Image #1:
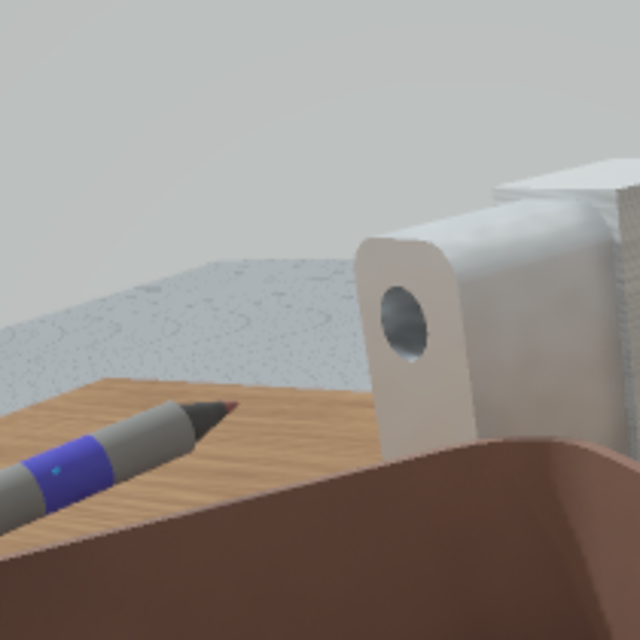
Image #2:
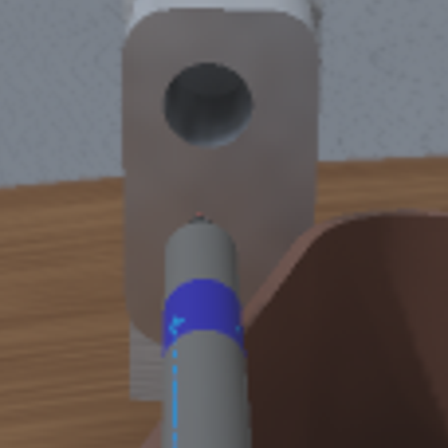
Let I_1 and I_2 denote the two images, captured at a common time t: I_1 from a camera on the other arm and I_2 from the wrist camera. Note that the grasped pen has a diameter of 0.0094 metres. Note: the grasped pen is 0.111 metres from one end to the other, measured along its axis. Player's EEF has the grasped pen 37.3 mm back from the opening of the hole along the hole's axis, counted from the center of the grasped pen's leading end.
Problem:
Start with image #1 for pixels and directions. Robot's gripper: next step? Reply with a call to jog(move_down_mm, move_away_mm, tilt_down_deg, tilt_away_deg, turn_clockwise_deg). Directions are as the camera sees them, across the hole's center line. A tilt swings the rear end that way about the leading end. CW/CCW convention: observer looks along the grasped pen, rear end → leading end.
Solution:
jog(-4.8, -1.8, -5, 1, 0)
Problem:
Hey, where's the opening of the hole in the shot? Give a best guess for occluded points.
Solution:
(403, 323)
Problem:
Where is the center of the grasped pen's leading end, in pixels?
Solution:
(237, 402)
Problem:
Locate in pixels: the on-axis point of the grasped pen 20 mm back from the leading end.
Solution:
(138, 444)
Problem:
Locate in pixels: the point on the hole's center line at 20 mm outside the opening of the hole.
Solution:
(315, 349)
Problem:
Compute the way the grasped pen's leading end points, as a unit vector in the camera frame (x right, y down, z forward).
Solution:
[0.73, -0.39, 0.57]
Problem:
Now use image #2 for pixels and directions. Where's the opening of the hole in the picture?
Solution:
(208, 105)
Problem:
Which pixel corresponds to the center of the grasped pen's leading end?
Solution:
(199, 216)
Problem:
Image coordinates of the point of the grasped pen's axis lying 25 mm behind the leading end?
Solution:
(202, 302)
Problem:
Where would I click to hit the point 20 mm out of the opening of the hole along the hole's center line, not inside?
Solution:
(205, 143)
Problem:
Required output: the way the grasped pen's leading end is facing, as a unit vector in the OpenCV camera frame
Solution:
[0.00, -0.64, 0.77]
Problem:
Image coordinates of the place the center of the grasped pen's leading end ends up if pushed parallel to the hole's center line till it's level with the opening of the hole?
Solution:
(204, 135)
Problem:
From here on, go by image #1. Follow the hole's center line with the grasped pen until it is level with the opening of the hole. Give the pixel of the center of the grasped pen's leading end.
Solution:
(405, 350)
